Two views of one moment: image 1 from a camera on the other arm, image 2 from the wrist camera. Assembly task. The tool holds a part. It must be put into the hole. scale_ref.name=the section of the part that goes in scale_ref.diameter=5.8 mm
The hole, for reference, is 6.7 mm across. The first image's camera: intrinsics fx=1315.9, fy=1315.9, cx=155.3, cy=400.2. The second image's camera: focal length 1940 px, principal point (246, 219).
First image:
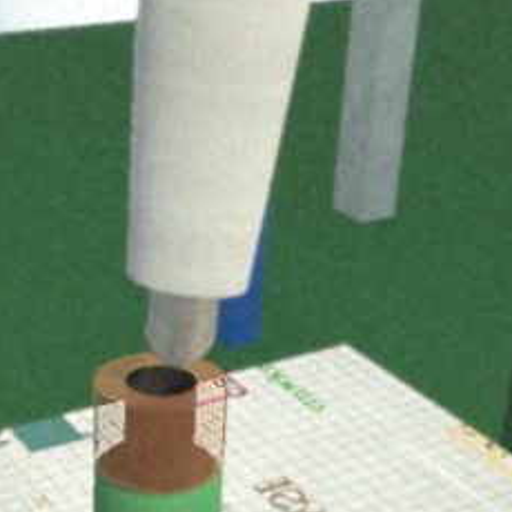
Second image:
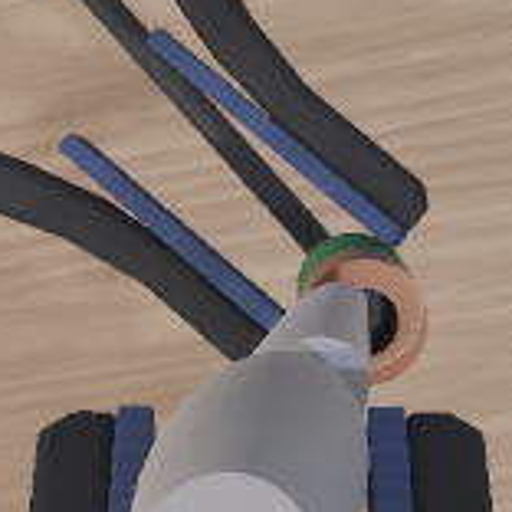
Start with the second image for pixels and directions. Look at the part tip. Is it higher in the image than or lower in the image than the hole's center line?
higher
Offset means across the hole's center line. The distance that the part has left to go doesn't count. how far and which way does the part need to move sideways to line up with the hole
3.9 mm right
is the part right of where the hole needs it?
no
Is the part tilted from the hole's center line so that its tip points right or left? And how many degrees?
right, 6°
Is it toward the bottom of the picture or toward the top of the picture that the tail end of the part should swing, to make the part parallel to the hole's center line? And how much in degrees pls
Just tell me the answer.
up, 1°
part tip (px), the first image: (177, 356)
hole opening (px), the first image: (161, 380)
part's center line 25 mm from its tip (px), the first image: (212, 74)
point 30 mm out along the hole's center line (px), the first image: (172, 47)
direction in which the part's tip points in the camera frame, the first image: [-0.10, 0.86, 0.50]
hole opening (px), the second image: (364, 322)
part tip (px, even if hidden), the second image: (326, 313)
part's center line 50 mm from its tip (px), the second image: (276, 434)
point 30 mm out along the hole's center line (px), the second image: (384, 381)
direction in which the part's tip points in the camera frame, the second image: [0.11, -0.12, 0.99]
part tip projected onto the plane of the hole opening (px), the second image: (324, 306)
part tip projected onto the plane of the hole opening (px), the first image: (175, 400)
